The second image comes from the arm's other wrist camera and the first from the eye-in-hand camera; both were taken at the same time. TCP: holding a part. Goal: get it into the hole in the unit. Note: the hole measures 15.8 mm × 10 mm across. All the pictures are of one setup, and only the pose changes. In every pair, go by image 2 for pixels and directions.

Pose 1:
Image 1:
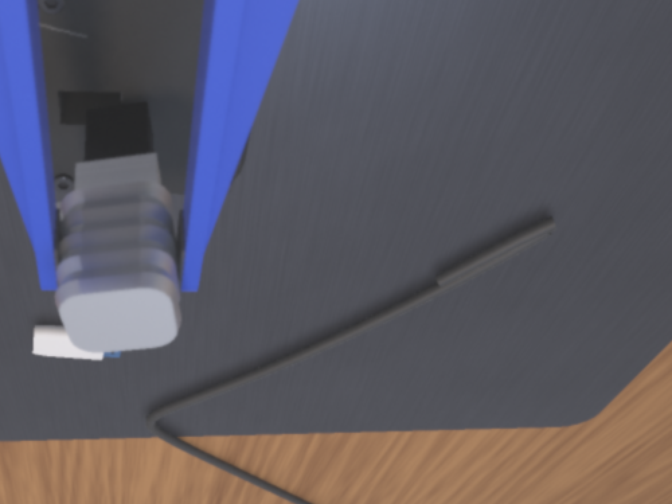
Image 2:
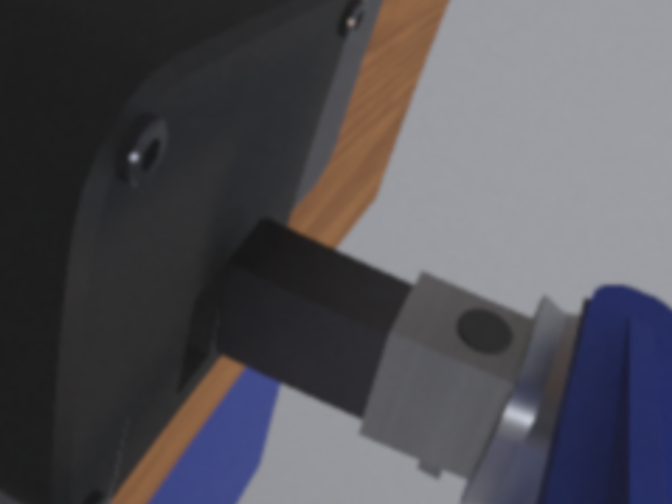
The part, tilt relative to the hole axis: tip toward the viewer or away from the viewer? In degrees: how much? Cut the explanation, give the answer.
0°

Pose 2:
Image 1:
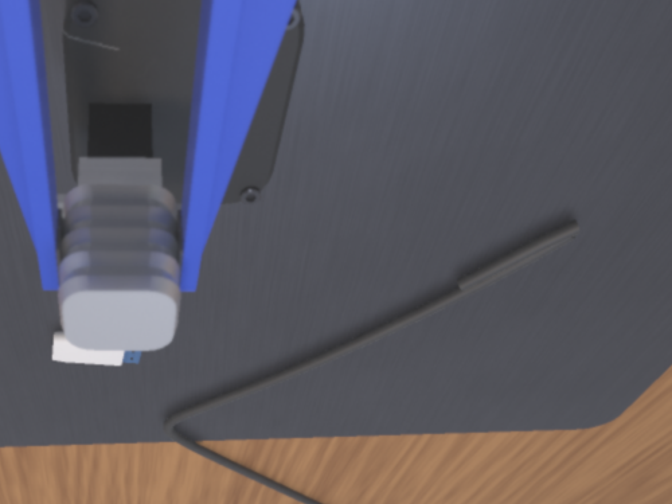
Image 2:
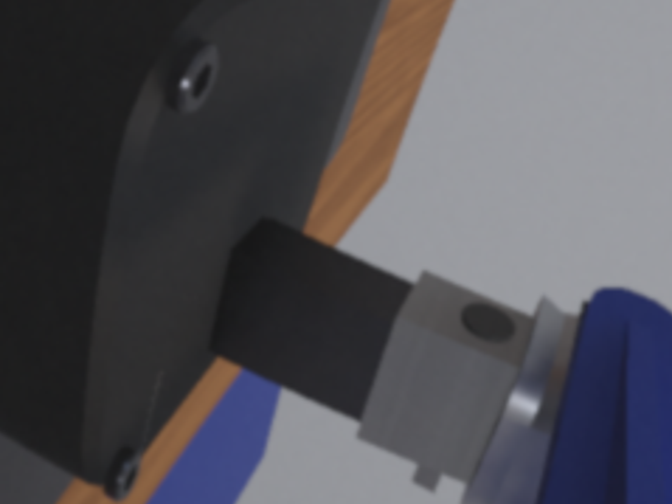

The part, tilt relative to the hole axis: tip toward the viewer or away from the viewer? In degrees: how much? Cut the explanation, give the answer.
0°
